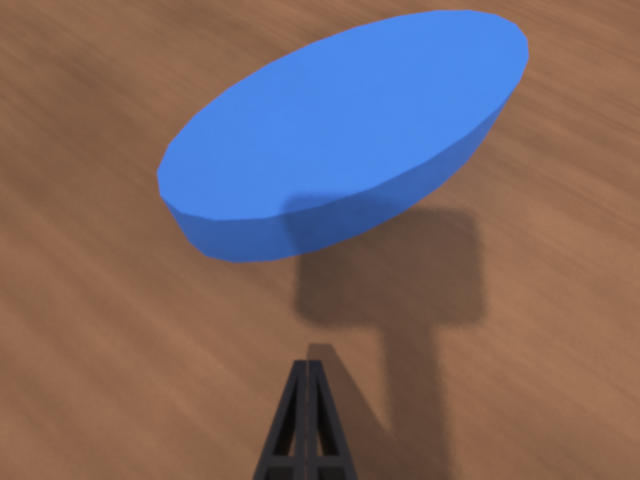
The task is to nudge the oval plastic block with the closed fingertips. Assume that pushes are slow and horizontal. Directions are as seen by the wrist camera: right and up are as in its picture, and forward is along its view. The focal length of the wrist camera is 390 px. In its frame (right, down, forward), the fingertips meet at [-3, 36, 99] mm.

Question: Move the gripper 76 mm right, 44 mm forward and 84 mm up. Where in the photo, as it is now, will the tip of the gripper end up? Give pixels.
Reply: [519, 110]

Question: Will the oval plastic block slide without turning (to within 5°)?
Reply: Yes.
